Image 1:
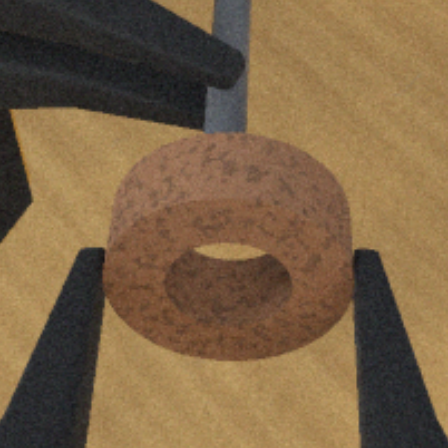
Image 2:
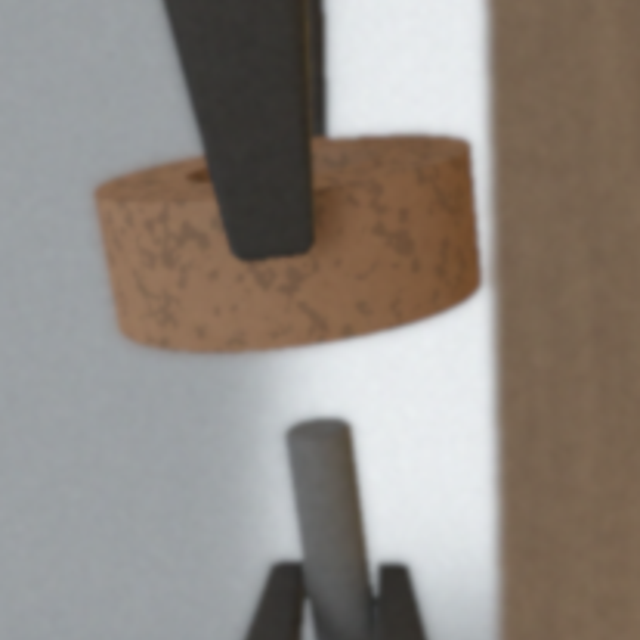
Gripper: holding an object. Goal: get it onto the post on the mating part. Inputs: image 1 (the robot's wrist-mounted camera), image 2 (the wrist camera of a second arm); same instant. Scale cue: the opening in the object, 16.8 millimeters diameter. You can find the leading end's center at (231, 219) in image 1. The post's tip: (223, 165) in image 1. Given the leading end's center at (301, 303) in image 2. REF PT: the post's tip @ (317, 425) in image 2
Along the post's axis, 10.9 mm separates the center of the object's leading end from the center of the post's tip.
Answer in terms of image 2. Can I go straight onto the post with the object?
Yes. It's lined up and straight, so slide it straight on.

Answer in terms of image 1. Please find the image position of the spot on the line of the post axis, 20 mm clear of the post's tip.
(217, 270)

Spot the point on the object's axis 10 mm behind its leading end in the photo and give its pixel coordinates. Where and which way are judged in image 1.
(229, 274)

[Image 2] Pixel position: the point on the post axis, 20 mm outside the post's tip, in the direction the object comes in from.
(287, 201)

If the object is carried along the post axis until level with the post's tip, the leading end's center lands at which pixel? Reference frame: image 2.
(317, 420)

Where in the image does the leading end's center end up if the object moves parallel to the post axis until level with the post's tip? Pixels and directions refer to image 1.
(234, 165)
